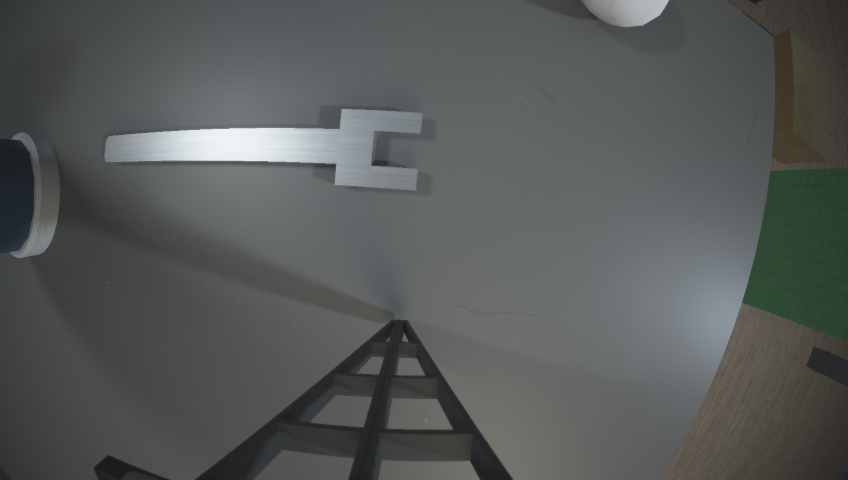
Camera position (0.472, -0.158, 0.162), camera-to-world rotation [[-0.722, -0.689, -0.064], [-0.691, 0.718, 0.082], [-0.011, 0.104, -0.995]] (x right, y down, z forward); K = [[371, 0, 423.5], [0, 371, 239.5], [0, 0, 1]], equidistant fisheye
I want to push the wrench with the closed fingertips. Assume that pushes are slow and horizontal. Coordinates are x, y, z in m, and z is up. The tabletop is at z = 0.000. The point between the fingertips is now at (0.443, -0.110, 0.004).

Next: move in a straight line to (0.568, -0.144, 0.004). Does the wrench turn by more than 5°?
Yes
